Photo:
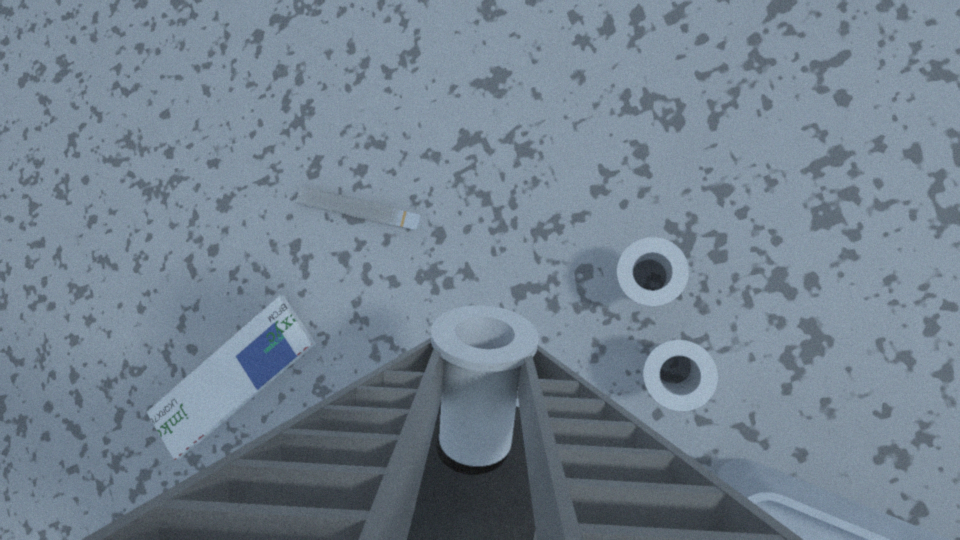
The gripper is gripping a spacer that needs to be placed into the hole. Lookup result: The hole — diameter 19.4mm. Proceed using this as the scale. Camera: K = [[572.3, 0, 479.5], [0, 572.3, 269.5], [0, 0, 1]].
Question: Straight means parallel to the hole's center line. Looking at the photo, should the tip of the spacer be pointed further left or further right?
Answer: It should be pointed further right.
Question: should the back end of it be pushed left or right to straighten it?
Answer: left
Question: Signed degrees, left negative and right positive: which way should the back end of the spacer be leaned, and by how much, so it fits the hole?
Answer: -2°
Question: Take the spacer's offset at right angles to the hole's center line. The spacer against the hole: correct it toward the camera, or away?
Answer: away
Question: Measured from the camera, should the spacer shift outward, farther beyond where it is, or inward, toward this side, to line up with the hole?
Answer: Outward
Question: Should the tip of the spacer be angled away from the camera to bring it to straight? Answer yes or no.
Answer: yes
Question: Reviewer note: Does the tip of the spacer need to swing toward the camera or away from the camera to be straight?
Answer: The tip needs to swing 4° away from the camera.
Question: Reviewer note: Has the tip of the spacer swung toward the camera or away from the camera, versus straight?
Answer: The tip has swung 4° toward the camera.
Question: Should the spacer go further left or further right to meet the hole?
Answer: left
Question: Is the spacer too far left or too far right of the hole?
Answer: right
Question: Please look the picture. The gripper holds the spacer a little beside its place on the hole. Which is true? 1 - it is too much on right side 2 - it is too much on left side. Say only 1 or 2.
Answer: 1
